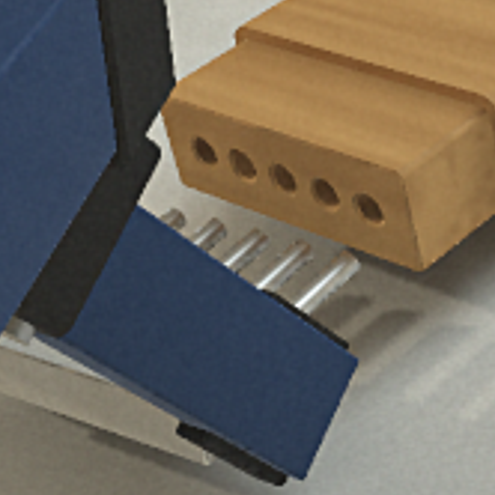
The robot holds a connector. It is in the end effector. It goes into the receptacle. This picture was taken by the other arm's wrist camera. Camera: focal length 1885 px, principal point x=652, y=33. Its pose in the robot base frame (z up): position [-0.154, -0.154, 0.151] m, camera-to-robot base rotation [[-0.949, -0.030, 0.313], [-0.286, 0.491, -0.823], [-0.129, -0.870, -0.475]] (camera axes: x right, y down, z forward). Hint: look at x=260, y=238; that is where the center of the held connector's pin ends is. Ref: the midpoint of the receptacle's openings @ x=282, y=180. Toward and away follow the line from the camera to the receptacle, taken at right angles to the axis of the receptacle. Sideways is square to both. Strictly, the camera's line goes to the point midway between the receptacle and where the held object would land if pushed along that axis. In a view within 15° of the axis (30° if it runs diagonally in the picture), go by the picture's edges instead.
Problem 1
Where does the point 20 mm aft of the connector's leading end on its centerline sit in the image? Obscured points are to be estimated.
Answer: x=154, y=330
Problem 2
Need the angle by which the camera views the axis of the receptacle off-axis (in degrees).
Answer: 60
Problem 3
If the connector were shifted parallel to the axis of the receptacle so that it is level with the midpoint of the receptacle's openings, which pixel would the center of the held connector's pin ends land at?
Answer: x=293, y=214
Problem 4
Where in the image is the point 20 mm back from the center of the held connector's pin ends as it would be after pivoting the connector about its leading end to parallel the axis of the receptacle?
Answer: x=145, y=321
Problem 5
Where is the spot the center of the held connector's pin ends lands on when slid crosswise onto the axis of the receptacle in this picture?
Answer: x=249, y=203
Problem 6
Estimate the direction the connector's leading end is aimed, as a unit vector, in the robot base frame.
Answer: [-0.27, -0.96, 0.05]
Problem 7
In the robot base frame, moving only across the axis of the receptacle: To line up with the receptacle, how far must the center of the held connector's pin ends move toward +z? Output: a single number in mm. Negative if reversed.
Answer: 5
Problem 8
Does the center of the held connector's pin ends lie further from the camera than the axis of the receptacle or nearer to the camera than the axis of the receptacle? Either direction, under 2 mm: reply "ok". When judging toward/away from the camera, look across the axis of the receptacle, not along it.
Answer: Further
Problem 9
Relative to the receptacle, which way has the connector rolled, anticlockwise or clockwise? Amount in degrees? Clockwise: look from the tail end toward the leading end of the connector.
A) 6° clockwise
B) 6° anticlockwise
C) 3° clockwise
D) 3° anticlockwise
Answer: D
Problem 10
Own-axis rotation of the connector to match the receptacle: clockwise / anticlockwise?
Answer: Clockwise
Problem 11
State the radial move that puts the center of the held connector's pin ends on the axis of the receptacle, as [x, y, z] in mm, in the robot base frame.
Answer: [0.4, -0.1, 5.4]
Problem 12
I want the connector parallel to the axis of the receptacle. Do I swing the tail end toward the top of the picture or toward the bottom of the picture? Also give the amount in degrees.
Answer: 5° up
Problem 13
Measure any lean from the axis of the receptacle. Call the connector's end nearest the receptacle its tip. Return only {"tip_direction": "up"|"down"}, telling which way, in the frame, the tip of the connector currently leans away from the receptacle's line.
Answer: {"tip_direction": "up"}
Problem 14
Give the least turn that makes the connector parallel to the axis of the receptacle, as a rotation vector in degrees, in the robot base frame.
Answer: [3, -1, -4]
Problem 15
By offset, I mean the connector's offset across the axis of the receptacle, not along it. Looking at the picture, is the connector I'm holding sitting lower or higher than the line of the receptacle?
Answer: lower
